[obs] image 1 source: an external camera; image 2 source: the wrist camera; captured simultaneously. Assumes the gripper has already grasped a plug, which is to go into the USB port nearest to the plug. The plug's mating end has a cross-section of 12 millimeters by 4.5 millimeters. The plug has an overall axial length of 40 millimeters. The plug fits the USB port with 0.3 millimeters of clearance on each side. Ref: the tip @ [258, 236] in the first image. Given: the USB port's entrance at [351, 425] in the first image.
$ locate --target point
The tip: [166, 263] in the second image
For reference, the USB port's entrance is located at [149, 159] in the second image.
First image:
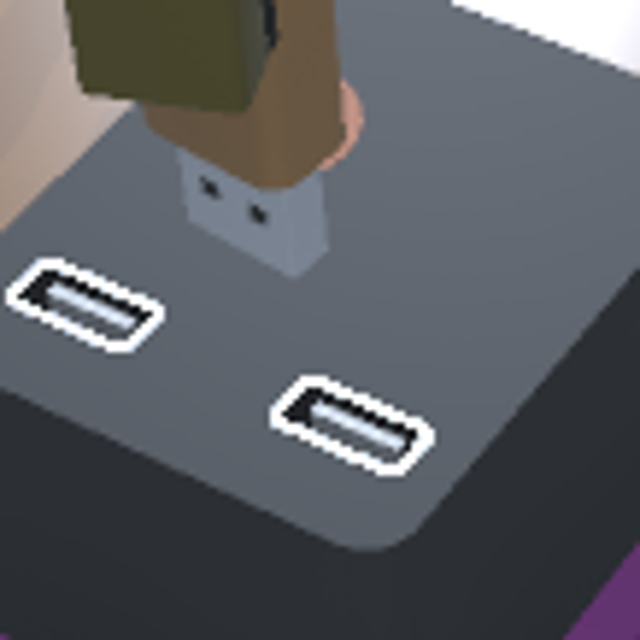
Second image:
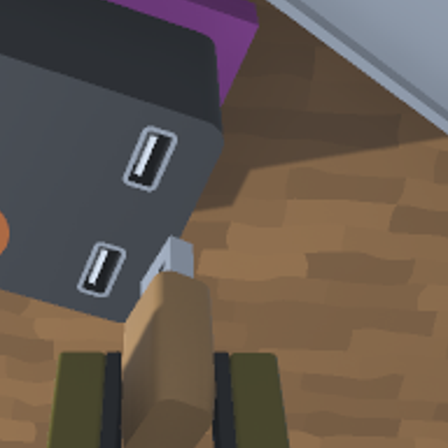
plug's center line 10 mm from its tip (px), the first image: [247, 148]
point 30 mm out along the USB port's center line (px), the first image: [328, 181]
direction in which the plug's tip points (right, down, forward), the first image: [-0.01, 0.63, 0.77]
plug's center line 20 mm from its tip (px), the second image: [167, 340]
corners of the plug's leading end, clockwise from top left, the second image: [170, 234], [193, 243], [163, 290], [140, 282]
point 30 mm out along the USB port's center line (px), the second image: [145, 252]
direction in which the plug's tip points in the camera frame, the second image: [0.01, -0.54, 0.84]
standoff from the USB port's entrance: 26 mm
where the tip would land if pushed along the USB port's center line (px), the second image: [167, 182]
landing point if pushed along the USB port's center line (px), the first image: [283, 445]

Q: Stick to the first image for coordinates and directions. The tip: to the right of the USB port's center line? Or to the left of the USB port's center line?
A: left

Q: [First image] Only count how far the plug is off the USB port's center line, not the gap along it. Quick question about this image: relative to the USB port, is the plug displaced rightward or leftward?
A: It's displaced leftward.

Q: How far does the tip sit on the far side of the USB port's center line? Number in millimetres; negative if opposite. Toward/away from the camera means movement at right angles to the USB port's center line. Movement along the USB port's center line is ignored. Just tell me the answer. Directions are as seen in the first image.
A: -2

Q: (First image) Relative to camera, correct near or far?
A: Far

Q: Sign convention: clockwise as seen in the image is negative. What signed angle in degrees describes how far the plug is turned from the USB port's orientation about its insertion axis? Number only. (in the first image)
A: -6

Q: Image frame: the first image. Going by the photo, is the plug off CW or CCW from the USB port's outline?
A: It's off 6° CW.

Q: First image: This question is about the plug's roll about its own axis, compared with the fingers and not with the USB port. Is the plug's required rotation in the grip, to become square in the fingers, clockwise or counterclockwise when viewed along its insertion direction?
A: Counterclockwise

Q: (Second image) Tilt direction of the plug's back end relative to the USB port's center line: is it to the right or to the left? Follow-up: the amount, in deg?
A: 1° right
